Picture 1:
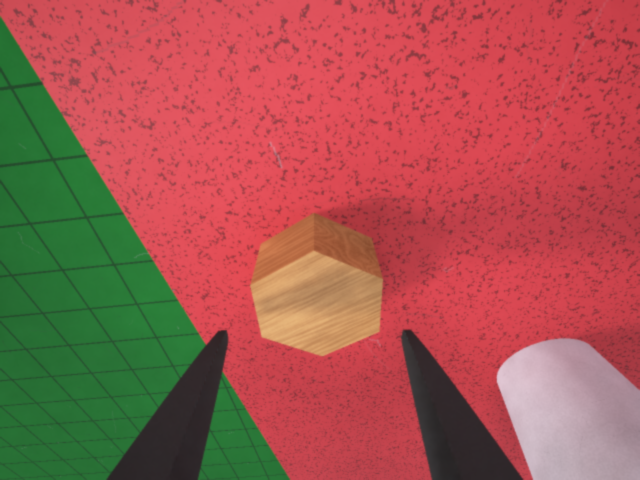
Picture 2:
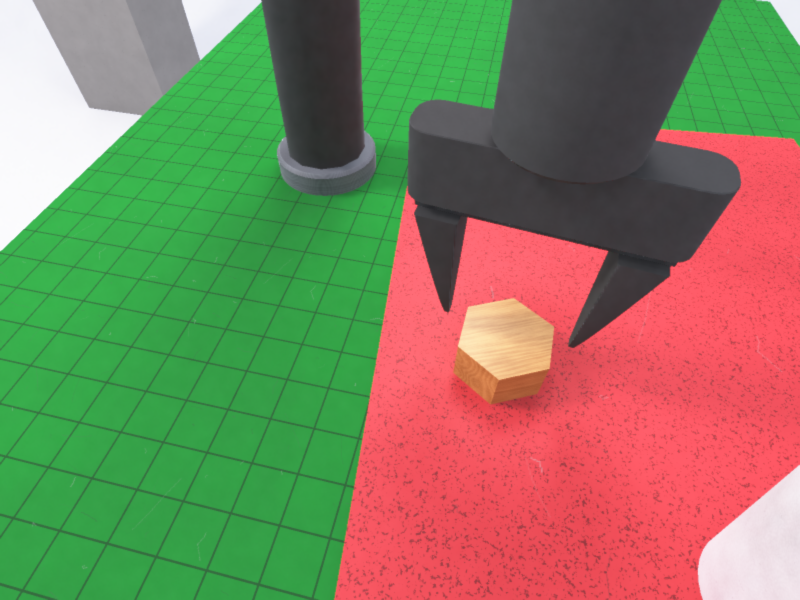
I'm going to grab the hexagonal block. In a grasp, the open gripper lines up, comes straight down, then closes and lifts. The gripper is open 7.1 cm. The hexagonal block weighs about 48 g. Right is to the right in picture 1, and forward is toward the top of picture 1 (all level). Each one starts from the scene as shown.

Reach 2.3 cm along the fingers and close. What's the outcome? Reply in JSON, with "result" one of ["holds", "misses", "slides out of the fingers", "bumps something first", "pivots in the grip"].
{"result": "holds"}

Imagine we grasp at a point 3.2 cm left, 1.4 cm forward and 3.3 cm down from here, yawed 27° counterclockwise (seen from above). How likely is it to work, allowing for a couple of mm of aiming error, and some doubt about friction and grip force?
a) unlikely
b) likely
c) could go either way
a

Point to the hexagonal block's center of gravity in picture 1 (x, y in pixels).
[318, 286]

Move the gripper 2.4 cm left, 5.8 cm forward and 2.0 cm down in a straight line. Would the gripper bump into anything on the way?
No

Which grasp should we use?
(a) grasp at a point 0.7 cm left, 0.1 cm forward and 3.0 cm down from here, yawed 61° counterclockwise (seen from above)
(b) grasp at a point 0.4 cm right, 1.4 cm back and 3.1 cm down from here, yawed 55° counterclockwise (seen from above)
(a)

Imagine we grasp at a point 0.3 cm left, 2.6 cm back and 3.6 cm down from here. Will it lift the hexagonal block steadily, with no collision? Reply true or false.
false

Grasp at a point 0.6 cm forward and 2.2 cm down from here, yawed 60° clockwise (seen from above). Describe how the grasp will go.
It's held firmly, and lifts cleanly.

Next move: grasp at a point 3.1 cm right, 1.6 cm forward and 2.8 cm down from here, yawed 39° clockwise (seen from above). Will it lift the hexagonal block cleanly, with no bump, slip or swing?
No.

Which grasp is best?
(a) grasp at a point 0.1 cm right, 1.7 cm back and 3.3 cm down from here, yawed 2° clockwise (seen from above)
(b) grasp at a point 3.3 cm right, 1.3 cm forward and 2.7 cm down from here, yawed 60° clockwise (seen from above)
(a)
